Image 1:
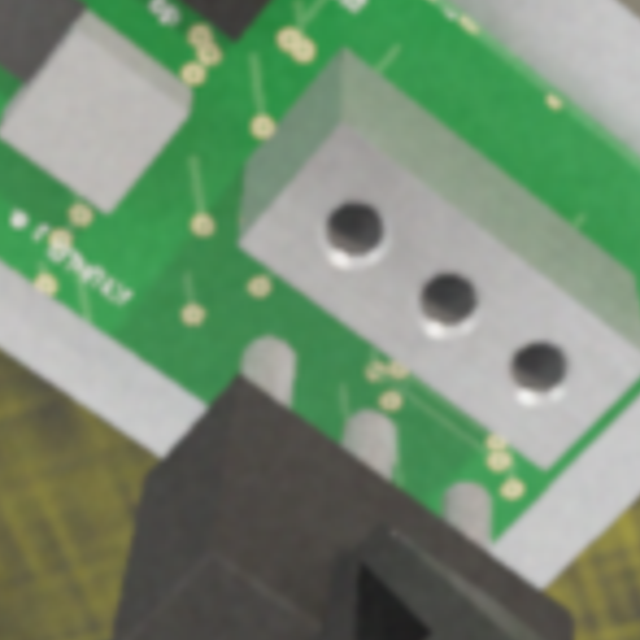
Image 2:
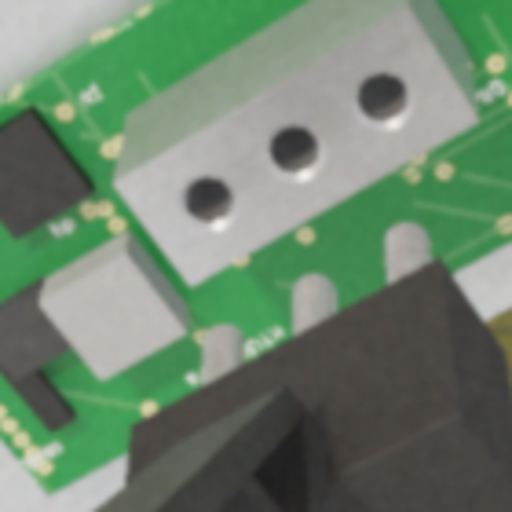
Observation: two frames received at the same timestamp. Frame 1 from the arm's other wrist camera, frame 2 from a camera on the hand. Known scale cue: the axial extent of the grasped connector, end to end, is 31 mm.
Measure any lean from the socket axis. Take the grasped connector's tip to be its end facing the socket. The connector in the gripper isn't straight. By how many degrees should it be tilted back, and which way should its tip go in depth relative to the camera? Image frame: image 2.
3°, tip away from the camera

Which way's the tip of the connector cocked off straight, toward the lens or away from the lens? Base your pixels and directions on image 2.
Toward

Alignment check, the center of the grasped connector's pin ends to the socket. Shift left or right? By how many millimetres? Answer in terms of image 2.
left, 1.6 mm

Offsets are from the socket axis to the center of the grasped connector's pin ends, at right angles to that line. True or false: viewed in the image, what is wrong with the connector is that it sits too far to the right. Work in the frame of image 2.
True

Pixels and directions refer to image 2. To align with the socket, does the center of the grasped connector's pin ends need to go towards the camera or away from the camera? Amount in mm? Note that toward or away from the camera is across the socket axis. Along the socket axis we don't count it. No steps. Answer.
towards, 6.1 mm

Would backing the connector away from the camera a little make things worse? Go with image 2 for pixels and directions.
Yes

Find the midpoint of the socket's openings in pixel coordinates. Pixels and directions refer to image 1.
(448, 304)

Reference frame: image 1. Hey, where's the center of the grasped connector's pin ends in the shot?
(369, 433)

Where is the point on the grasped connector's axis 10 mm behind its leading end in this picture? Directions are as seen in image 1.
(363, 519)

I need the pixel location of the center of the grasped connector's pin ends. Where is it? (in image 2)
(314, 293)

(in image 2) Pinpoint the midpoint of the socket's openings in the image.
(294, 152)

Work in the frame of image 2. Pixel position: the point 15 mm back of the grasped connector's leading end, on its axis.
(316, 407)

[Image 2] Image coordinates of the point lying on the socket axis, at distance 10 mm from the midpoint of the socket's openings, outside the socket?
(293, 210)

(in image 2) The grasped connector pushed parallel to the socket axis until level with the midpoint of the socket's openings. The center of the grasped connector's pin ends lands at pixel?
(314, 224)

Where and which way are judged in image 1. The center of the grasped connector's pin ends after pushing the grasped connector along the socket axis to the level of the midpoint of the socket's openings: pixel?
(367, 350)
